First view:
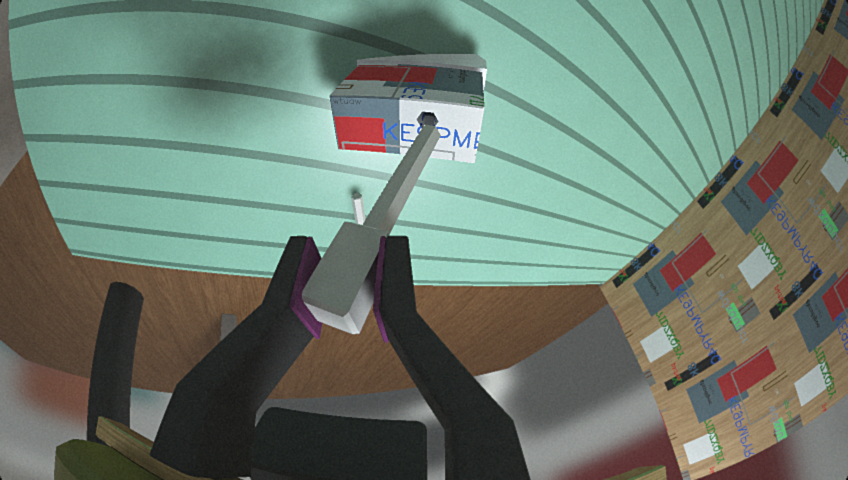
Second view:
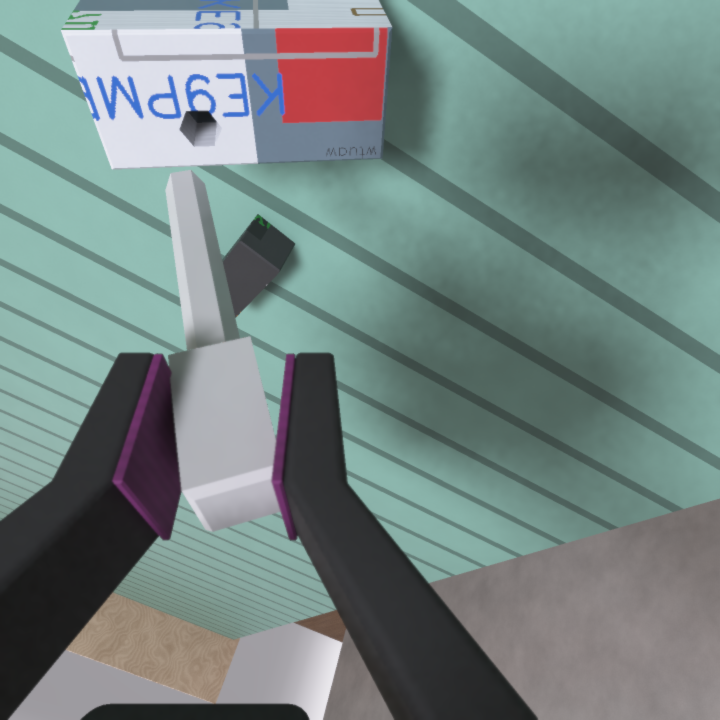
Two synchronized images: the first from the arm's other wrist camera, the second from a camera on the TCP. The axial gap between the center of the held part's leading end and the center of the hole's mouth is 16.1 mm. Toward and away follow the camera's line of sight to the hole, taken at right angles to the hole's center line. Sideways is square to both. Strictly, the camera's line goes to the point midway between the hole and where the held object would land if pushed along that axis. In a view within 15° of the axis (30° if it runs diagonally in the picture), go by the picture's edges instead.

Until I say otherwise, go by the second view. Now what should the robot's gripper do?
Swing the held part's rear end 9° left and 4° to the far side, pivoting on its tip. Twist it 2° clockwise, as seen from its rear end. Move the held part 1.7 mm right and 4.7 mm to the near side. Then push it straight in.
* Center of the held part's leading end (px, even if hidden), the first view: (430, 132)
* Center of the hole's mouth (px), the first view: (427, 120)
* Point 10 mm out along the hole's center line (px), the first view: (423, 132)
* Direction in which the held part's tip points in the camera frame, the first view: [0.30, -0.75, 0.59]
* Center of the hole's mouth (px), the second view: (200, 128)
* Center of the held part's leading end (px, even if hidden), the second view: (185, 185)
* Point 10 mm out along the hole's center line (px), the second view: (198, 152)
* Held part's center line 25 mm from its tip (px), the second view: (198, 259)
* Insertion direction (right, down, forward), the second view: [-0.14, -0.77, 0.63]
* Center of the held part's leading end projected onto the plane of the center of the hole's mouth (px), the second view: (190, 146)
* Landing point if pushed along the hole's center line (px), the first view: (435, 112)
